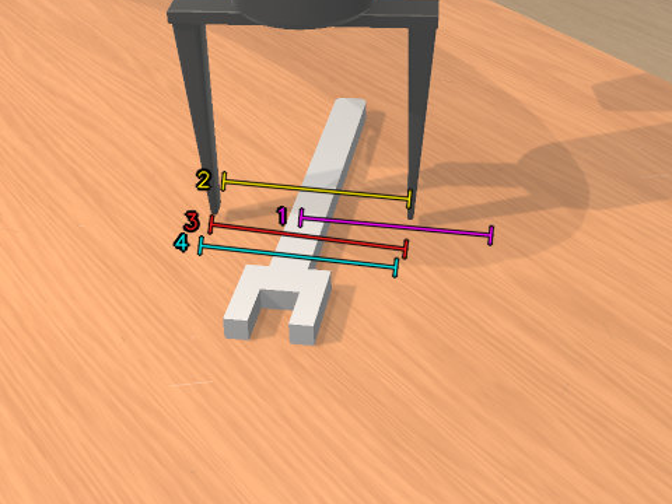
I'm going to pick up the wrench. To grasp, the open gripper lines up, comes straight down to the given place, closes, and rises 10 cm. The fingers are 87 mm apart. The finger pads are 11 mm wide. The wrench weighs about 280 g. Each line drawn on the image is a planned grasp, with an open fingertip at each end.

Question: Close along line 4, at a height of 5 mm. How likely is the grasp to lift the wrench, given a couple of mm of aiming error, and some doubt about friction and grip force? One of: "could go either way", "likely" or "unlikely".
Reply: likely
